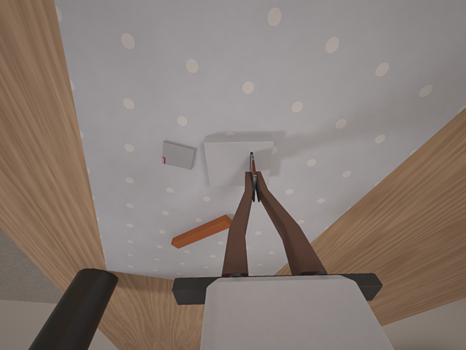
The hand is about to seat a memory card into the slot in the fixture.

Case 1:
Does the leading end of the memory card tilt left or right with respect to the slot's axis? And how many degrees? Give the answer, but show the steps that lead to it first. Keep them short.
Leading end at x=251, y=164
30 mm back along its center line: x=254, y=185
If it were straight, that would be at x=254, y=185
The difference has a component of 0.1 px left
At about 1.2 px/mm, that's 0.1 / 1.2 = 0.1 mm
Its rear end leans asin(0.1 / 30) = 0° that way
So: 0°
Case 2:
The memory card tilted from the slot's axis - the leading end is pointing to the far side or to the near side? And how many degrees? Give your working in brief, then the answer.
If it were straight, the memory card would be seen about 36° from end-on
It's seen about 36° from end-on
Its rear end leans 36 - 36 = 0°
So: 0°
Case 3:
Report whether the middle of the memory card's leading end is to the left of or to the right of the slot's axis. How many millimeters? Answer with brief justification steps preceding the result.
Leading end at x=251, y=164, slot at x=251, y=162
Gap along the axis ≈ 3.2 mm
Pushed straight in, it lands at x=251, y=162
Its miss has a component of 0.2 px right
Scale that way ≈ 1.02 px/mm
Offset = 0.2 / 1.02 = 0.2 mm
So: Right, 0.2 mm
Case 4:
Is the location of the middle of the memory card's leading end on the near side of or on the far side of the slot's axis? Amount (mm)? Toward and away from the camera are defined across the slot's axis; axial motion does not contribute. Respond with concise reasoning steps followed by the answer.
Leading end at x=251, y=164, slot at x=251, y=162
Gap along the axis ≈ 3.2 mm
Pushed straight in, it lands at x=251, y=162
Its miss has a component of 0.0 px to the near side
Scale that way ≈ 0.83 px/mm
Offset = 0.0 / 0.83 = 0.0 mm
So: 0.0 mm
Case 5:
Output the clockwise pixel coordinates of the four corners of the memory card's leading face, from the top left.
x=251, y=154, x=253, y=154, x=252, y=174, x=250, y=174
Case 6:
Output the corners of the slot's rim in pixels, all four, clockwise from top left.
x=250, y=152, x=253, y=151, x=252, y=172, x=249, y=172
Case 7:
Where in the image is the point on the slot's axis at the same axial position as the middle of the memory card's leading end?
x=251, y=164
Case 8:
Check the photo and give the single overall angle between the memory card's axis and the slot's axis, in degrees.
0°
